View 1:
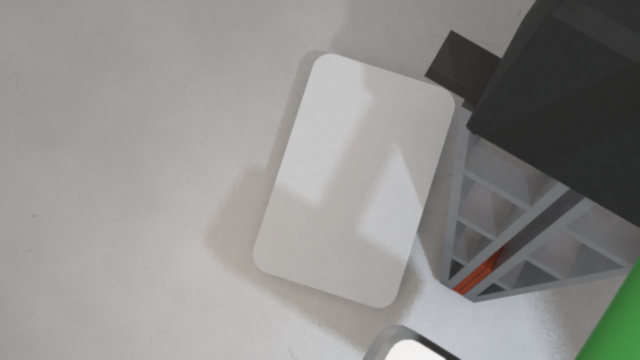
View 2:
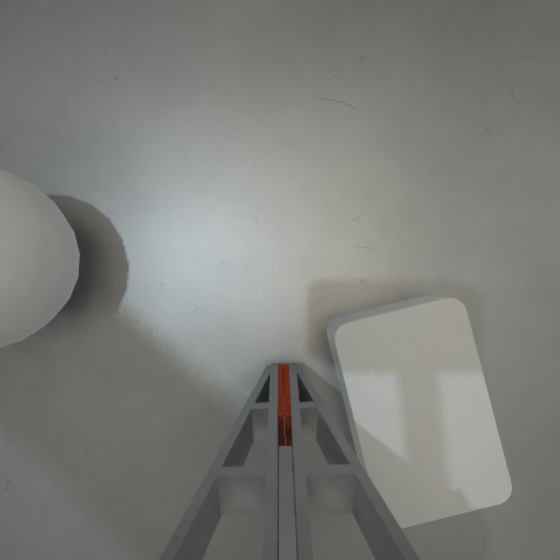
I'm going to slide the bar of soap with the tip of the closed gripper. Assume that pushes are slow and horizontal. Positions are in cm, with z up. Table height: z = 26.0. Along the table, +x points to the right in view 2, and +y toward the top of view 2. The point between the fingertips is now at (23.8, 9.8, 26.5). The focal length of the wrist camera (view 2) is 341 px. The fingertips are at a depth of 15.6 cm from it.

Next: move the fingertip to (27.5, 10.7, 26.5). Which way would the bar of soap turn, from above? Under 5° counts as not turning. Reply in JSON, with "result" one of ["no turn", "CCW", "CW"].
{"result": "CW"}

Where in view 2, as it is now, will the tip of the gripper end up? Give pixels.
(363, 359)

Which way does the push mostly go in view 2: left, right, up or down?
right

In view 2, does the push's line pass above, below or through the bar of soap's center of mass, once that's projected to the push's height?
Above it
